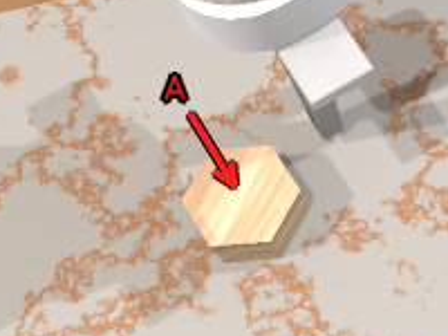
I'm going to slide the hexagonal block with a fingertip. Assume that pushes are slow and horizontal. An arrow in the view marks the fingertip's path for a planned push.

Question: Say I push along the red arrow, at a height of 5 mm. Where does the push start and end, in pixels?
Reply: From (191, 115) to (233, 184)

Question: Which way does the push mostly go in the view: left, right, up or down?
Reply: down

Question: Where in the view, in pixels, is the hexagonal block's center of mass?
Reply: (247, 204)

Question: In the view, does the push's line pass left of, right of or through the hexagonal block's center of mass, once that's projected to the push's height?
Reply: Through it

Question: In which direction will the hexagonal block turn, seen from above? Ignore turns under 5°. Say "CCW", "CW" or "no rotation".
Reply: no rotation
